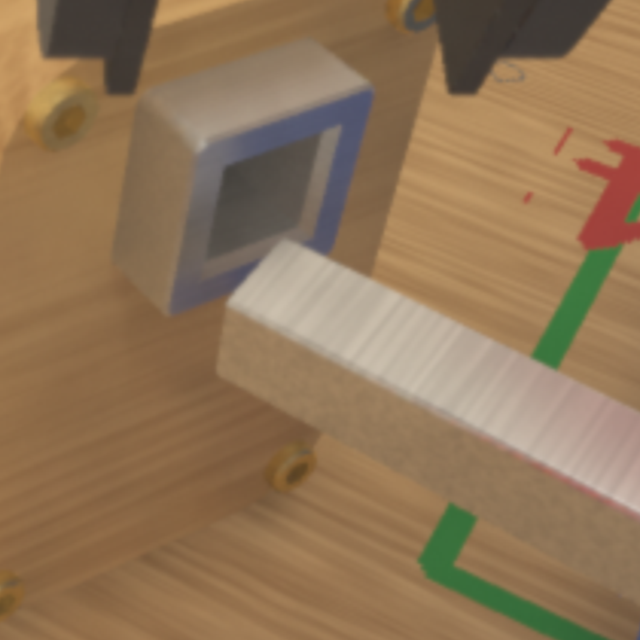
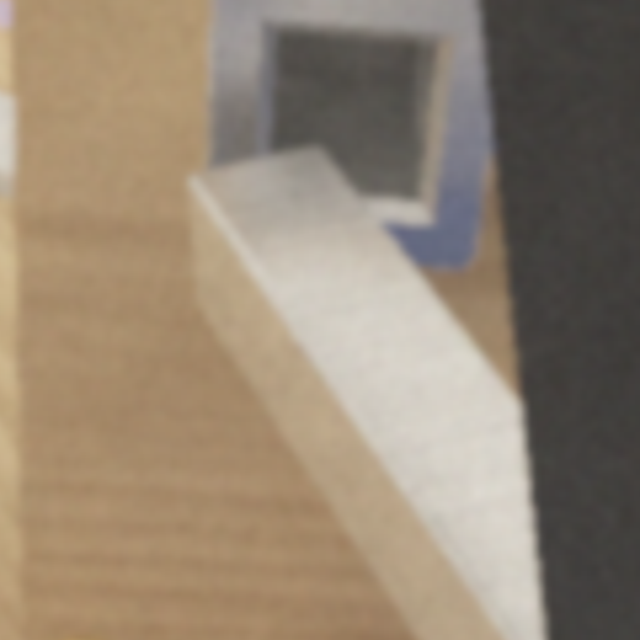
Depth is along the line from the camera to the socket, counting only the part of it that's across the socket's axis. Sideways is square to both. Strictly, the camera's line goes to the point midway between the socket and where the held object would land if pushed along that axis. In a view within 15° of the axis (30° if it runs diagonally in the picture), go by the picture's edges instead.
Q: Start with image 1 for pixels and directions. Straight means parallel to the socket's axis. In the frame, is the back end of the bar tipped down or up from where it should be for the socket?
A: up
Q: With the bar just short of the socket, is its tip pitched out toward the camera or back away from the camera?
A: Out toward the camera
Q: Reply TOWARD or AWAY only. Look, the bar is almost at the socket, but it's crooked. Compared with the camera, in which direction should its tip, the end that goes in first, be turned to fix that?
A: AWAY
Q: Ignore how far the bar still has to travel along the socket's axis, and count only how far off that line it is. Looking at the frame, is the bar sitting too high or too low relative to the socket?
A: Too low
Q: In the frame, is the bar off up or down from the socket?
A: down
